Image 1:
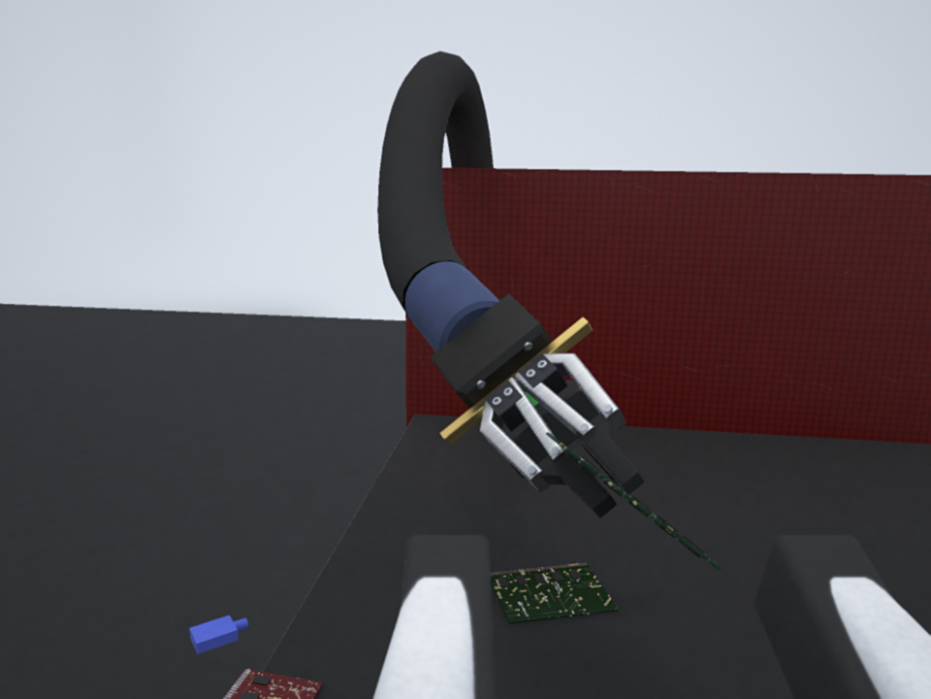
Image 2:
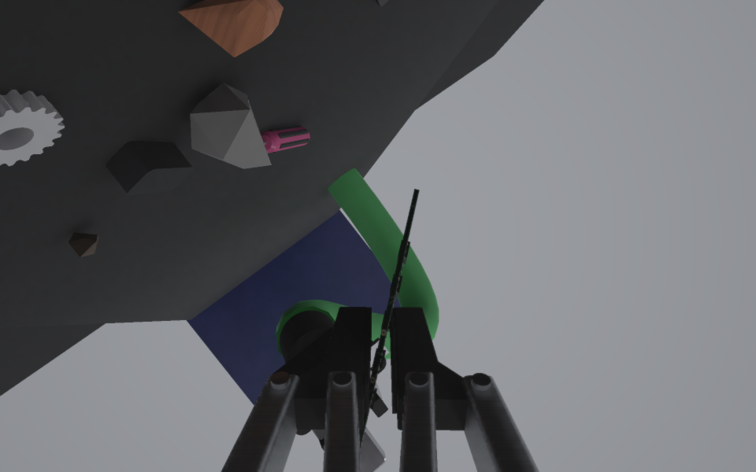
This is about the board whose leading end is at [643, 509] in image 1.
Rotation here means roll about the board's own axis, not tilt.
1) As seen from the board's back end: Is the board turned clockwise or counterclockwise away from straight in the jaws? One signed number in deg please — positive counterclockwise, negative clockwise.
-13

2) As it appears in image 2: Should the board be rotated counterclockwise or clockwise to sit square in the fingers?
counterclockwise

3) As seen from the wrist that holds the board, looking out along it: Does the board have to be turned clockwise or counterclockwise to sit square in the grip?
counterclockwise

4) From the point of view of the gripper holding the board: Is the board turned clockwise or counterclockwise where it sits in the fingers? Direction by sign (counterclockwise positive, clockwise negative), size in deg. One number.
-13
